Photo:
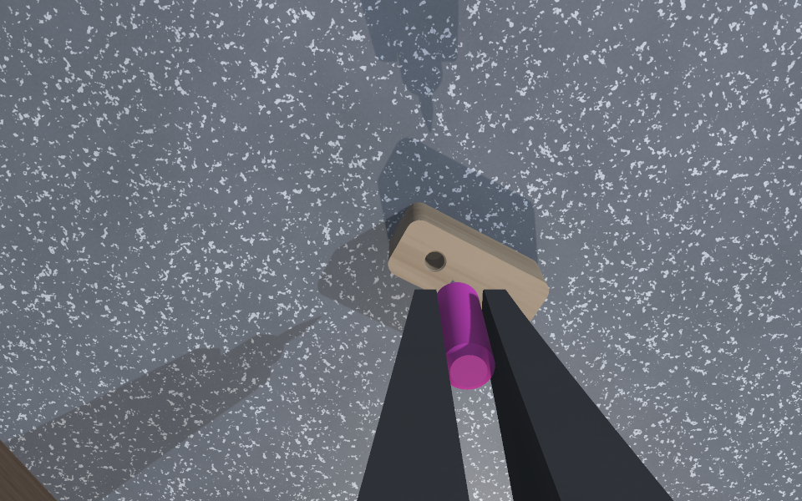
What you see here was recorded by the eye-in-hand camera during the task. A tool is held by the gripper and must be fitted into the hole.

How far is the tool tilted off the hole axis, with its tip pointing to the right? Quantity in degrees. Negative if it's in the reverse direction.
0

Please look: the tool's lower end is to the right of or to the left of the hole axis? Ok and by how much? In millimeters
Right, 4.7 mm

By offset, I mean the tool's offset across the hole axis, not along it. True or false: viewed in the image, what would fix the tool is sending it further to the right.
False

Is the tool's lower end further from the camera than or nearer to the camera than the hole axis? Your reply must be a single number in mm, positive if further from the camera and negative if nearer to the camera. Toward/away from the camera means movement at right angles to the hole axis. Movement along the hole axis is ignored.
1.4

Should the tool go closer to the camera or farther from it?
Closer
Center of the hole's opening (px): [434, 261]
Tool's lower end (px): [452, 281]
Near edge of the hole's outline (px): [433, 252]
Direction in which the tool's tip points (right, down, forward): [0.00, -0.37, 0.93]

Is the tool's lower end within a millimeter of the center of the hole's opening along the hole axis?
No
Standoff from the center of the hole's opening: 13.7 mm
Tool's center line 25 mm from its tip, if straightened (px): [459, 319]
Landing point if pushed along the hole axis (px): [449, 263]
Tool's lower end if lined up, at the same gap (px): [436, 278]
